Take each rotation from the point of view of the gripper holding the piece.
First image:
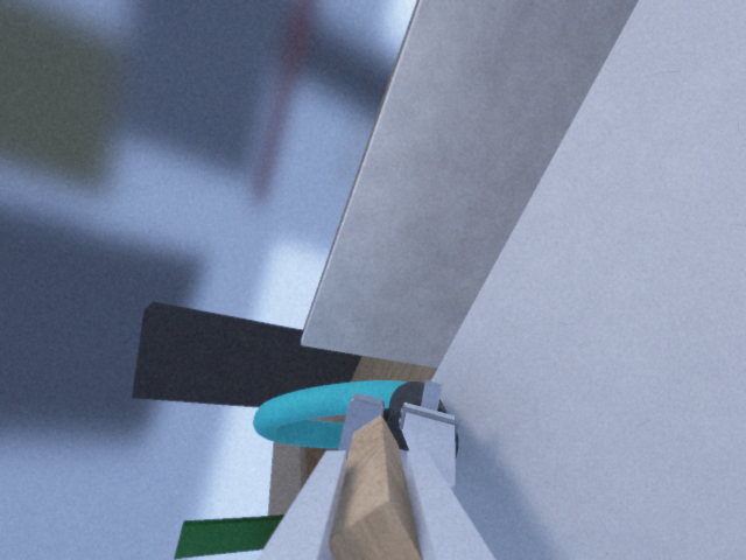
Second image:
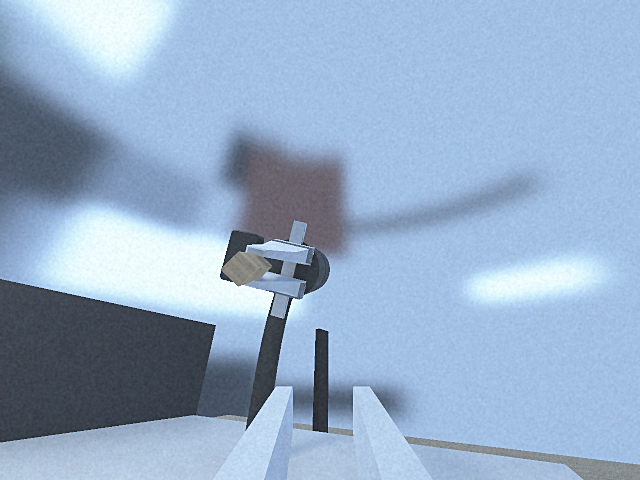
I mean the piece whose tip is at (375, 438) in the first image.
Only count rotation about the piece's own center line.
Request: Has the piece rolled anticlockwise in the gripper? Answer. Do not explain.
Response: Yes
